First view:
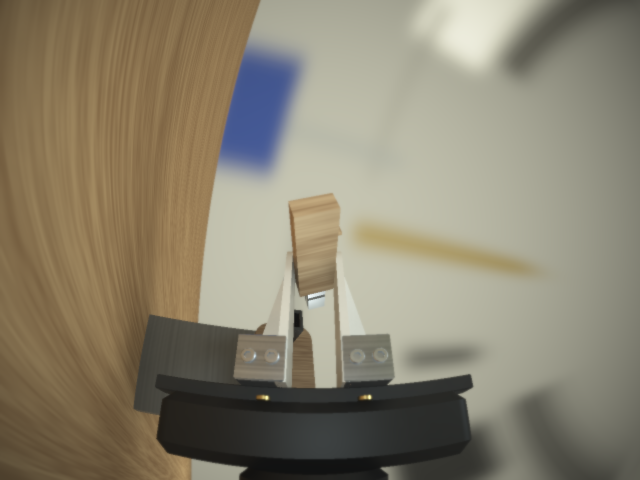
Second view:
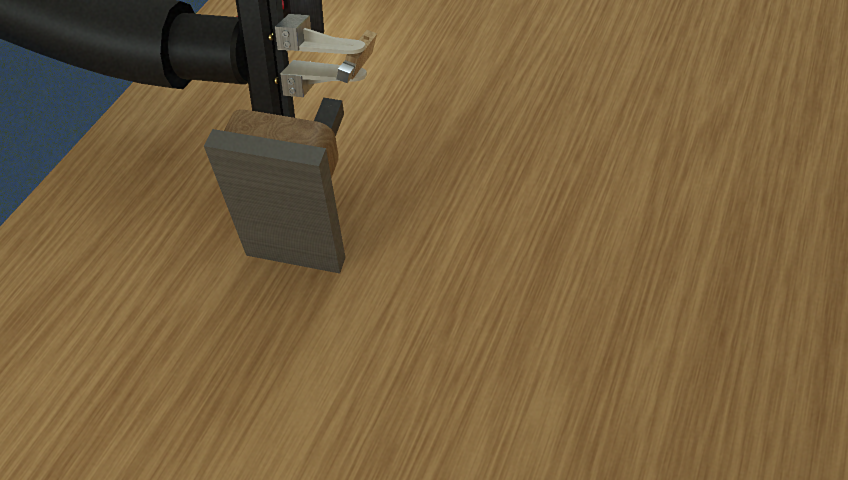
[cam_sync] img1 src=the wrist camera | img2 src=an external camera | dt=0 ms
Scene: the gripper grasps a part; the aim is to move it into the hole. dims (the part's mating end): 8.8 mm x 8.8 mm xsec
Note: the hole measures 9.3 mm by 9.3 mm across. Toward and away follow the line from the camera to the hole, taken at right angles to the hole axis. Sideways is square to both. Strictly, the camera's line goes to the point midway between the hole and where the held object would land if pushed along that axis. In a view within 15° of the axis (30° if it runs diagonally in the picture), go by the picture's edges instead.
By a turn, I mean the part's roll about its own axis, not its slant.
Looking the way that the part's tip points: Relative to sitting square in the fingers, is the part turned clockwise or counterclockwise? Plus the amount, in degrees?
Counterclockwise, 16.2°
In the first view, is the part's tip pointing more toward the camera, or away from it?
Away
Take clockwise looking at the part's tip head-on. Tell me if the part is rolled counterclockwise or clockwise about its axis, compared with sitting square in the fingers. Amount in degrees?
Clockwise, 16.2°
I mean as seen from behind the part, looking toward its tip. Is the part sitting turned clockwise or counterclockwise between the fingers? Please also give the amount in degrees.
Counterclockwise, 16.2°
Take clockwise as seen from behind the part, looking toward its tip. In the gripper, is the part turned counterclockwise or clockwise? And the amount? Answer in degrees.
Counterclockwise, 16.2°
